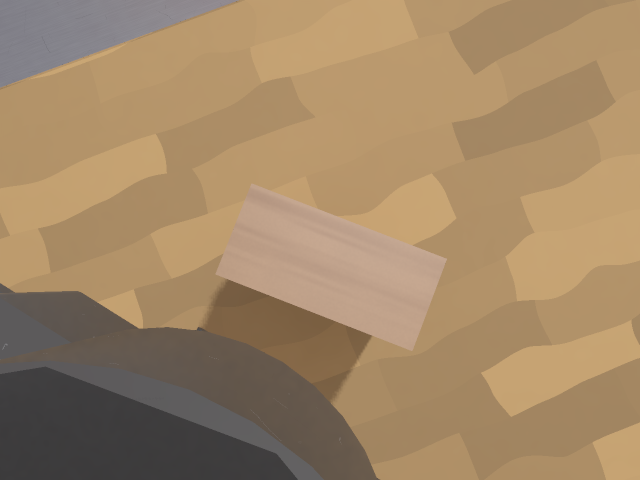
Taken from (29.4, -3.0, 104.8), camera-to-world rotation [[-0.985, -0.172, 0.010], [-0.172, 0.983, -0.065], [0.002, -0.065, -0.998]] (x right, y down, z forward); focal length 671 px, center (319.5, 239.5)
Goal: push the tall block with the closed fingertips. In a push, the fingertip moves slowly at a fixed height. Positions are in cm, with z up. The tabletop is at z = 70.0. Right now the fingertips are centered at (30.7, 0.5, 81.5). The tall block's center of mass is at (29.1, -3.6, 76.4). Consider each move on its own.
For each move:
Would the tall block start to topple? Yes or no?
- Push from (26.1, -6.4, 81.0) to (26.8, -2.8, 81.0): Yes
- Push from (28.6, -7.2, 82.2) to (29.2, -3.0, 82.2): Yes
